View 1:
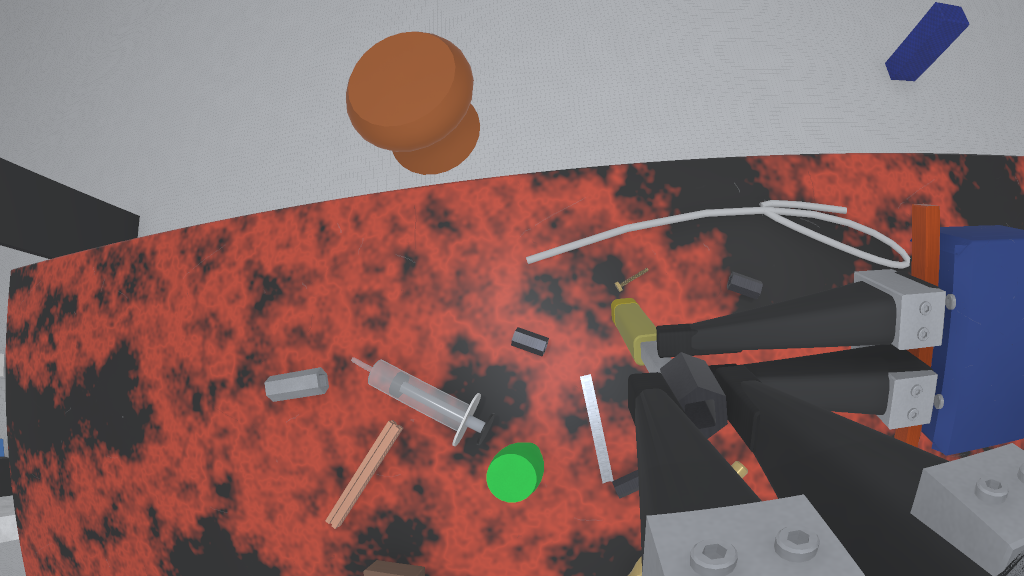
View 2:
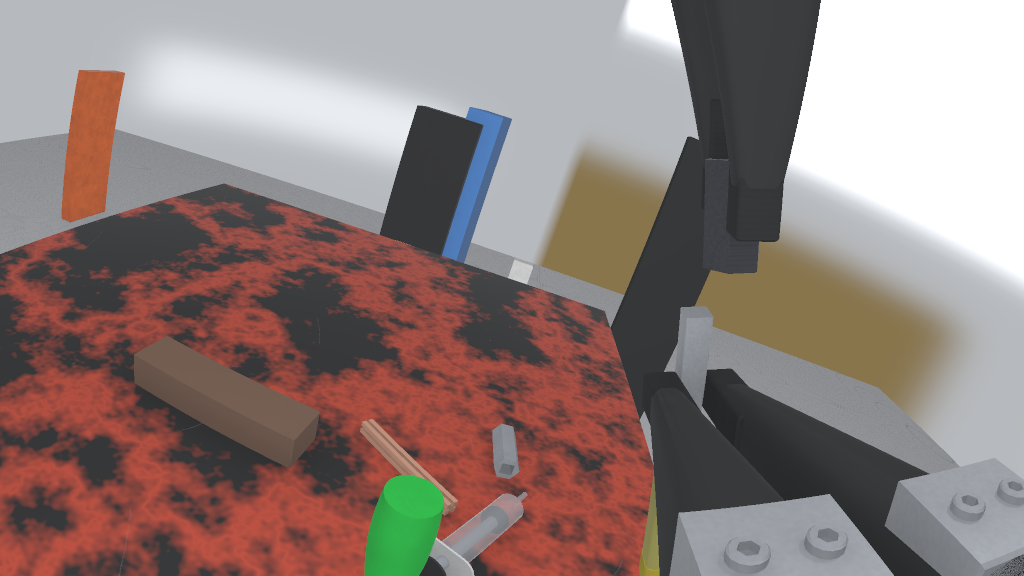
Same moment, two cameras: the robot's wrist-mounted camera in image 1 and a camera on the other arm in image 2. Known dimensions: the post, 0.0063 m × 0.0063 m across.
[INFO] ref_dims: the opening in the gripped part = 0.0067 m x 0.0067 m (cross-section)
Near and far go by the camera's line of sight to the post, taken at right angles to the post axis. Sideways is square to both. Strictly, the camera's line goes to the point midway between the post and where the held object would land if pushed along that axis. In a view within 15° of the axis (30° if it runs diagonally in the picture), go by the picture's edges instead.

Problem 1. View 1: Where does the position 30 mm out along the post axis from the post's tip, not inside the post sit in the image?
[703, 433]

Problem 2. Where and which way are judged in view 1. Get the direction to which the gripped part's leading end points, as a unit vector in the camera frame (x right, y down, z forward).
[0.13, -0.22, 0.97]

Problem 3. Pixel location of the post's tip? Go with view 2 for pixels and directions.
[696, 312]

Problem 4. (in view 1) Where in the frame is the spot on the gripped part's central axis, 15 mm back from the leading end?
[693, 399]

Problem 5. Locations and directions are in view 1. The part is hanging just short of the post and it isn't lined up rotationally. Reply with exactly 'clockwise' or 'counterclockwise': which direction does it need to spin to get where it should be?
clockwise

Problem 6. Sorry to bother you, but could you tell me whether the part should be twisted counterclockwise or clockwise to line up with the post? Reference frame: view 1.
Clockwise

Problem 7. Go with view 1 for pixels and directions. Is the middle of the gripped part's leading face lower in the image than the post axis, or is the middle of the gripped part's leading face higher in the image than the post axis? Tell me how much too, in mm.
7.1 mm higher

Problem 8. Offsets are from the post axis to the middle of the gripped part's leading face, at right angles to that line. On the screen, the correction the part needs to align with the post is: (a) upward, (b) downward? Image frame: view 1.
(b) downward

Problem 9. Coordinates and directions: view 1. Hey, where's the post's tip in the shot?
[673, 386]

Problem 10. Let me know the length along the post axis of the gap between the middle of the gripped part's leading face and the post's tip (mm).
10.7

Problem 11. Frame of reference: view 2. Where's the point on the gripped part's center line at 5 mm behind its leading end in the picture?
[732, 245]

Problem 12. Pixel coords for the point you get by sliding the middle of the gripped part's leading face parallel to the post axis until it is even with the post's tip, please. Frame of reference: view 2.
[726, 311]

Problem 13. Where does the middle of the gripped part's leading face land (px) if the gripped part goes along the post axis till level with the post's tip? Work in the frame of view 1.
[674, 363]

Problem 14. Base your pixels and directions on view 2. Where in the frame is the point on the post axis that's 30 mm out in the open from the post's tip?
[705, 180]

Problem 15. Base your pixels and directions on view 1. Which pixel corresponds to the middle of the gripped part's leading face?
[683, 376]

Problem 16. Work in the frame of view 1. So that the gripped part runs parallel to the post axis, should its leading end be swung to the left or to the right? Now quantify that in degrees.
6° left

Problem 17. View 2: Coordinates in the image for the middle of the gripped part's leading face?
[730, 267]

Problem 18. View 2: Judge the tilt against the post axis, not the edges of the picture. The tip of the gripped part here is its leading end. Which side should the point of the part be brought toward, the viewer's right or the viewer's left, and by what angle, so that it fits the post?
The viewer's left, 2°
